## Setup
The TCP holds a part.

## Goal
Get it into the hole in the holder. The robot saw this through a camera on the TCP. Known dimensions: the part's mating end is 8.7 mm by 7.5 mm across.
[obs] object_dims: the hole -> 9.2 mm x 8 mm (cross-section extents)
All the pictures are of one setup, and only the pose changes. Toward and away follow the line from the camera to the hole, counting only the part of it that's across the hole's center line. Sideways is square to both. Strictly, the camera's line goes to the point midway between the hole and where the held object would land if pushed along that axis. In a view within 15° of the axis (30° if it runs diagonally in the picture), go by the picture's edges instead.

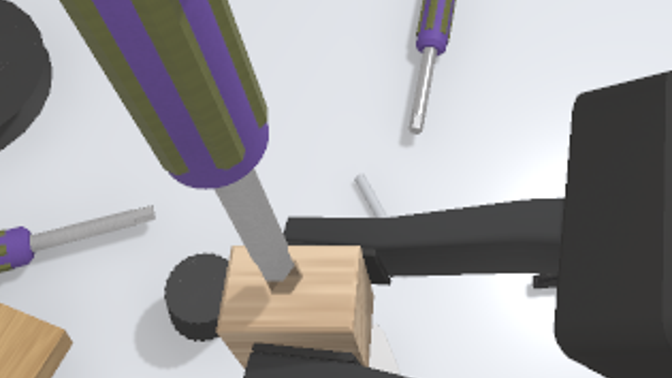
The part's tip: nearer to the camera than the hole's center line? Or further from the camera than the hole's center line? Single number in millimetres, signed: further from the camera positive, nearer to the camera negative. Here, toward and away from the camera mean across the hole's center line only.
0.0
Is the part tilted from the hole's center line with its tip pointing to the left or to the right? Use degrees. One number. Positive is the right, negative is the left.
0

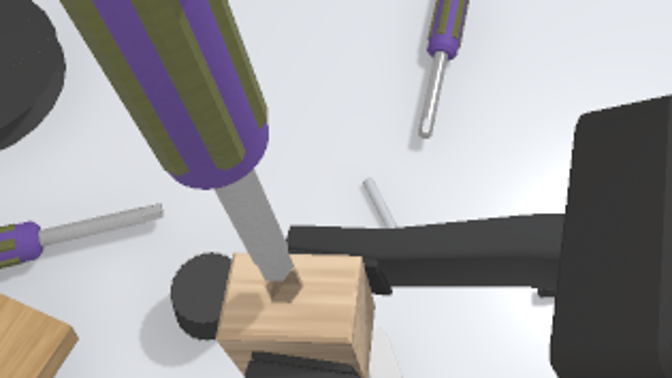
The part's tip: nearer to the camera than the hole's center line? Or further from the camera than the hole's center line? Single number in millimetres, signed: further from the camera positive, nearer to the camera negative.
1.4
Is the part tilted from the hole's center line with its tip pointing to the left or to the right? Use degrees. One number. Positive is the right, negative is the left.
0

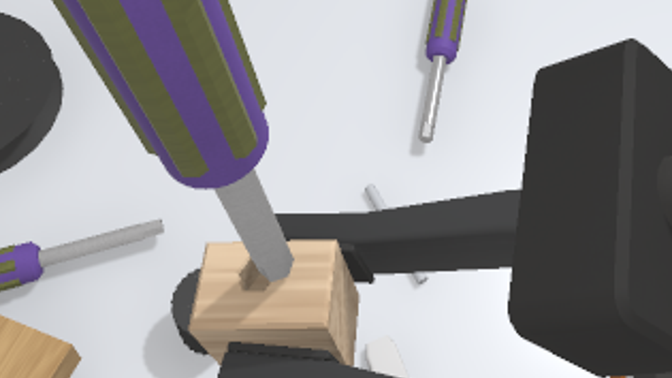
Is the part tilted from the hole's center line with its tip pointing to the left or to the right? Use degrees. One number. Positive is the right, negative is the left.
-1

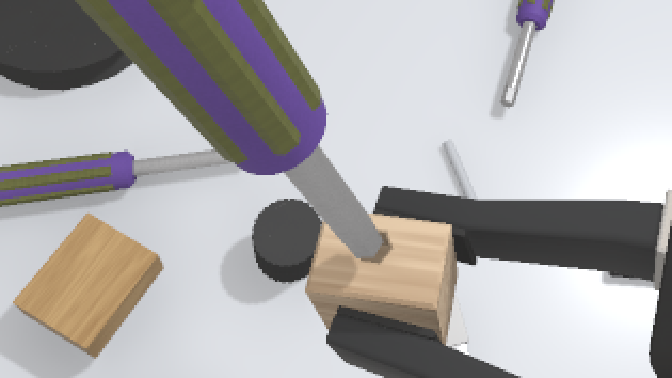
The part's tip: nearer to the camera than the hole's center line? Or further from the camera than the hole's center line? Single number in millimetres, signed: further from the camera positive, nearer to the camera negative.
-1.4
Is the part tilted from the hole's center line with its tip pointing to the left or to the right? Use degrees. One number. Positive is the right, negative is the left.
8

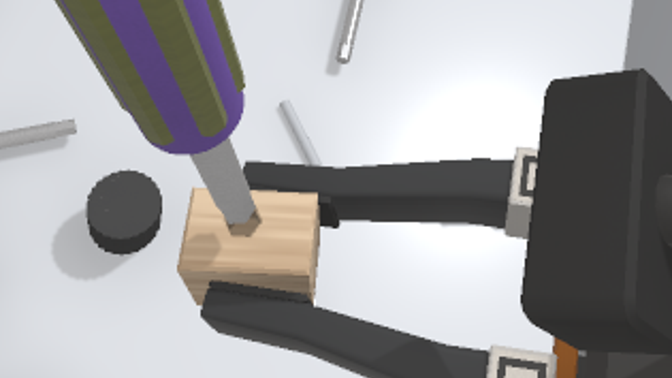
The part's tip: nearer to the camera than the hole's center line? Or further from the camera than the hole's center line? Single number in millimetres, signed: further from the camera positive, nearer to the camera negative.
0.0
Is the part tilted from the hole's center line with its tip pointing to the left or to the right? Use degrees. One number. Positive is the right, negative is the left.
3
